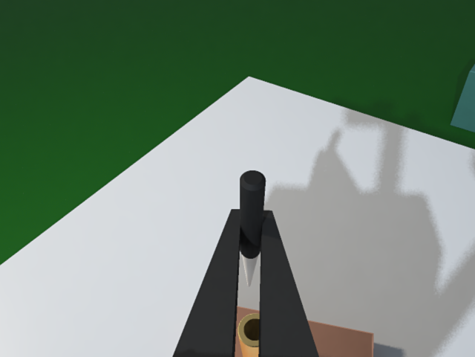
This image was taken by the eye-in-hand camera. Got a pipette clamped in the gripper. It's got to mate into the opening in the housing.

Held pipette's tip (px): (249, 285)
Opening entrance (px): (254, 329)
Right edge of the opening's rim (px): (266, 327)
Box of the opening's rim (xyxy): [243, 318, 266, 340]
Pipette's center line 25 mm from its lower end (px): (250, 252)
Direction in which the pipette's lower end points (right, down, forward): [0.01, 0.63, 0.78]
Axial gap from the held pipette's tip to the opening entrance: 35.5 mm
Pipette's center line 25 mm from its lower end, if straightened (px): (243, 245)
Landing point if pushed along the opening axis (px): (254, 327)
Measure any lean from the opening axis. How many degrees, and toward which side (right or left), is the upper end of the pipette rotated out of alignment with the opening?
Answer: 4° to the right
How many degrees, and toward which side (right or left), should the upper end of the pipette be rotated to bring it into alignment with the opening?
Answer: 4° to the left
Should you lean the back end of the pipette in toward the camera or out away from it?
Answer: away
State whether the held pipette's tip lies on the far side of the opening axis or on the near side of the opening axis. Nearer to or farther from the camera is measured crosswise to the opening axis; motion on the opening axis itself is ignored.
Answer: Far side
